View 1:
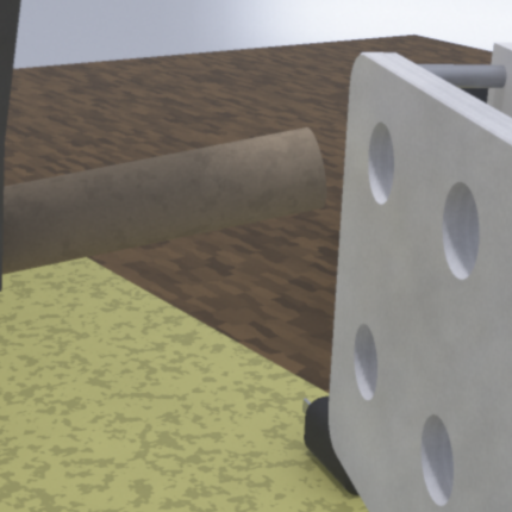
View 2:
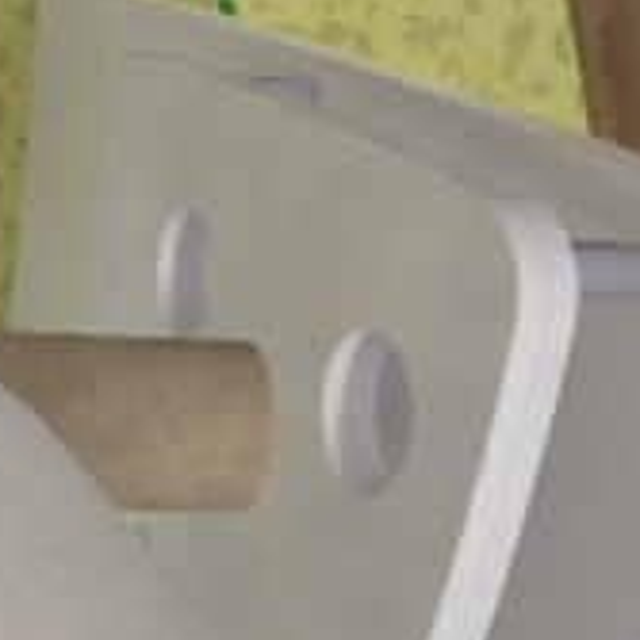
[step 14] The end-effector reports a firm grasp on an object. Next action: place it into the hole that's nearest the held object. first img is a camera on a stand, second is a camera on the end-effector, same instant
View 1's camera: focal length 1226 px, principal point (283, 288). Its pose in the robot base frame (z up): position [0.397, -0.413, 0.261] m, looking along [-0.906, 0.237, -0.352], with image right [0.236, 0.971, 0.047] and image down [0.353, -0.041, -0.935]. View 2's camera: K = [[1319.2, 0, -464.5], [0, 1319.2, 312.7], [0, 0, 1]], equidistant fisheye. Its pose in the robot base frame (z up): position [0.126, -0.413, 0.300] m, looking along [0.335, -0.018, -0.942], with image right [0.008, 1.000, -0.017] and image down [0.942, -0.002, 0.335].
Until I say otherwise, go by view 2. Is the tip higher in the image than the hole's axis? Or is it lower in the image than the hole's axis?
lower
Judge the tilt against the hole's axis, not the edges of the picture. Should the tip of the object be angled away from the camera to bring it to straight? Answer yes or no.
yes
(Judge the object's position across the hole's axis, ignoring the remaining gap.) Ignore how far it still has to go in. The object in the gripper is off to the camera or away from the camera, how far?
Away from the camera, 0.8 mm.
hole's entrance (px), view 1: (380, 163)
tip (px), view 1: (314, 167)
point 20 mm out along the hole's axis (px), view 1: (283, 164)
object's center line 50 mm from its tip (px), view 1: (60, 219)
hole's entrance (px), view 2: (365, 412)
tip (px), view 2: (243, 426)
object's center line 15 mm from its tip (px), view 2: (93, 422)
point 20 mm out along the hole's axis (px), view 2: (192, 418)
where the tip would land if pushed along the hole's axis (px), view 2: (361, 422)
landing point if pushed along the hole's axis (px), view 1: (382, 166)
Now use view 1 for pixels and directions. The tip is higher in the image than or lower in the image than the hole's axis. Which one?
lower
